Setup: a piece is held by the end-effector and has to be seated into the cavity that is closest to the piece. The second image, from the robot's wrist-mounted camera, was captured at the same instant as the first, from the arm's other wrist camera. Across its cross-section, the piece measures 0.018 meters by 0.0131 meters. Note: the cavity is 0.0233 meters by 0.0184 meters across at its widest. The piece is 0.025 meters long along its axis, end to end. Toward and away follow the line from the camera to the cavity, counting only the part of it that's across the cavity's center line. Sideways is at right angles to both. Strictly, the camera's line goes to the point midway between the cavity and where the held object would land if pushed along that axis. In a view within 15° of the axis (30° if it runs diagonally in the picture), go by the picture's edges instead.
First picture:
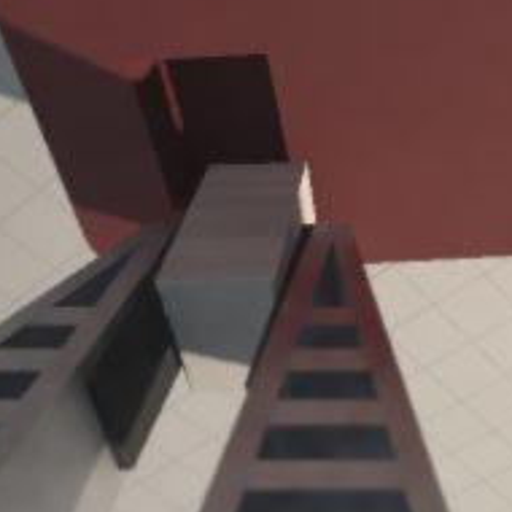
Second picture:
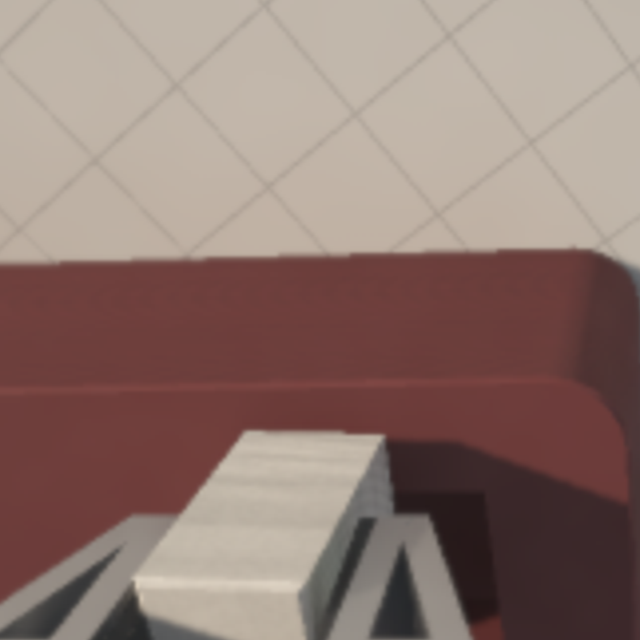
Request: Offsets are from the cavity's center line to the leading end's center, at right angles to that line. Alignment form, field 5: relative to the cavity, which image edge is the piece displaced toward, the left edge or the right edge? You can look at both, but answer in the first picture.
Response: Right edge
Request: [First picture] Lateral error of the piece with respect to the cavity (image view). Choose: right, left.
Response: Right
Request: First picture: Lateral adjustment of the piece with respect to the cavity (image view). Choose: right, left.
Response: Left
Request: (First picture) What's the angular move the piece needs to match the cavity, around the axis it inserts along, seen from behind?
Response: 2 degrees counterclockwise
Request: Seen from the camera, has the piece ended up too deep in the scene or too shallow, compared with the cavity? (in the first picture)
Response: Too deep
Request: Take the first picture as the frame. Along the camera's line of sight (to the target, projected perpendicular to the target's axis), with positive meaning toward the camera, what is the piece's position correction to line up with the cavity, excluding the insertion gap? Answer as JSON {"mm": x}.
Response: {"mm": 6.8}
